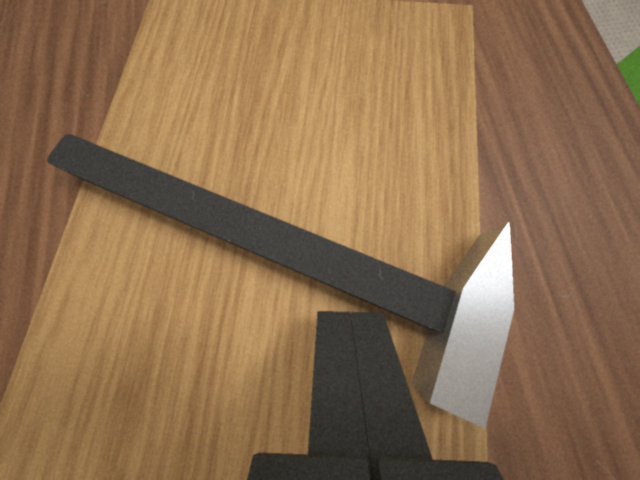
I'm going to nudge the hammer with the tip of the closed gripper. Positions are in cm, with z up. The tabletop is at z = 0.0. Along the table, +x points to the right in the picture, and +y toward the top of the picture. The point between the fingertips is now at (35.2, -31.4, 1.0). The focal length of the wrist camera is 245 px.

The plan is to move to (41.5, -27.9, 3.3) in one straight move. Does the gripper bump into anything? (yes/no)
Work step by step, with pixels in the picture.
Path of the gripper's tip: (348, 327) to (524, 232)
Height above the table: 1.0 cm to 3.3 cm
After 0.6 cm, a finger hits the hammer at (391, 311).
Answer: yes

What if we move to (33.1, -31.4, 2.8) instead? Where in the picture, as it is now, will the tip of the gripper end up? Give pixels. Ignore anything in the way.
(293, 332)

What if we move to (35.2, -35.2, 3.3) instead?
(359, 467)

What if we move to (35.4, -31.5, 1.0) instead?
(352, 329)

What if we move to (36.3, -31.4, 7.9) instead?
(462, 379)
